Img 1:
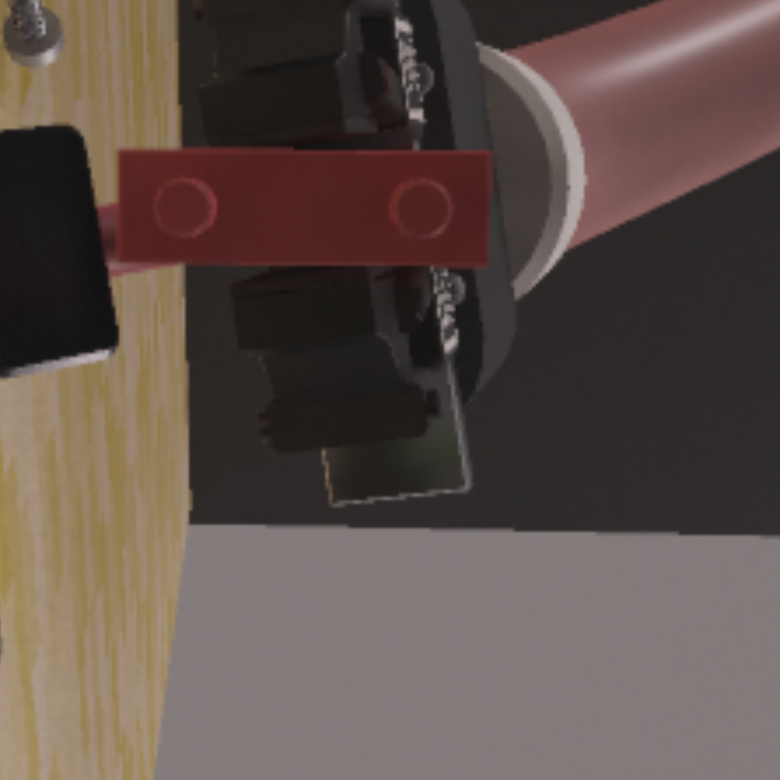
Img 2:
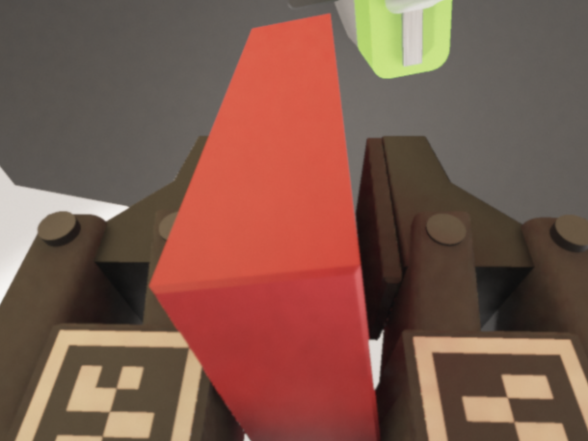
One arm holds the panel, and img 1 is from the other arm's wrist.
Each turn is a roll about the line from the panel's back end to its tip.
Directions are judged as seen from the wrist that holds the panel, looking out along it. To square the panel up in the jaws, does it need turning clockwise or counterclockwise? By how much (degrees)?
clockwise, 9.6°

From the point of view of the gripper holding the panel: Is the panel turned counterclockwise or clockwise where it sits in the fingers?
counterclockwise

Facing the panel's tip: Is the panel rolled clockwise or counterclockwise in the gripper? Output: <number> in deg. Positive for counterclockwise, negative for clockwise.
-9.6

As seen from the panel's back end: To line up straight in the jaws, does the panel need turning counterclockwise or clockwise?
clockwise
